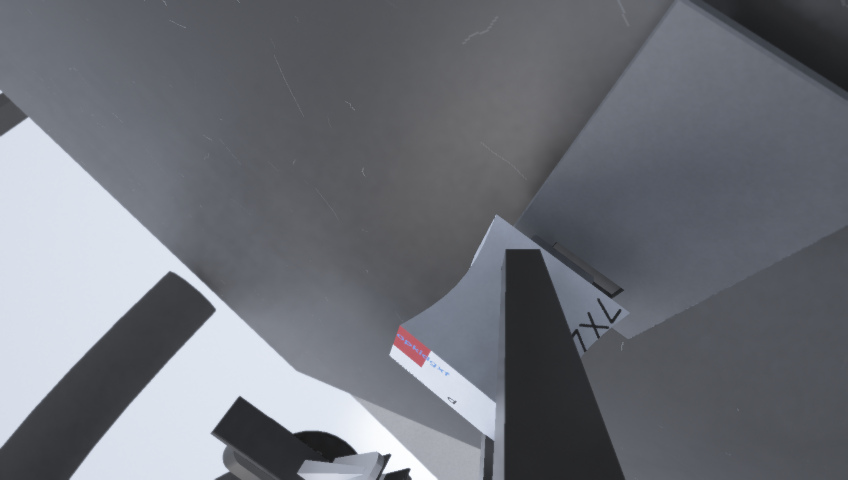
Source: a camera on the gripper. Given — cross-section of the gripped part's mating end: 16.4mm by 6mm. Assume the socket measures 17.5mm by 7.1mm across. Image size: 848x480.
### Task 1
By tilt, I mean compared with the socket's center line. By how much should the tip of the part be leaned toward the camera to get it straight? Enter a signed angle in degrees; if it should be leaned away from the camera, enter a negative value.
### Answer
2°
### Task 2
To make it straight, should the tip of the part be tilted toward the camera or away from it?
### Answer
The tip should be tilted 2° toward the camera.
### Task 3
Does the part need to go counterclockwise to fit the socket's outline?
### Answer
No
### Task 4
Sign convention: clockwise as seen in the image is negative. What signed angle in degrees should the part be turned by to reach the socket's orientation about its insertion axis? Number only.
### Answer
-3
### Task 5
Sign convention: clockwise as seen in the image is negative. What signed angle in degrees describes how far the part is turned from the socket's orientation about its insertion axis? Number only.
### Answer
3
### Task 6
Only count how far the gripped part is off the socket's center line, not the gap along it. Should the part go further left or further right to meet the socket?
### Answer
right
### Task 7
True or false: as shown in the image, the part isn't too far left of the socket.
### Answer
False
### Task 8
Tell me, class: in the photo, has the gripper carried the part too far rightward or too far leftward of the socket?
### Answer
It has carried it too far leftward.
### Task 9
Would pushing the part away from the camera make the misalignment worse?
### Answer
No
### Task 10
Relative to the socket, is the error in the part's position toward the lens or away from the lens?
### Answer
Toward the lens
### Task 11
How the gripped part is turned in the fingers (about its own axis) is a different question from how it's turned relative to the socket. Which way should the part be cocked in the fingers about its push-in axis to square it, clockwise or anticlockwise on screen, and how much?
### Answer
anticlockwise, 11°
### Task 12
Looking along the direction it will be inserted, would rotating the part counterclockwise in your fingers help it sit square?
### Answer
Yes
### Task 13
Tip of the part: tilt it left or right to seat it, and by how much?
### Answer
Left by 2°
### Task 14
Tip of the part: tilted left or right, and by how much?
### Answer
Right by 2°
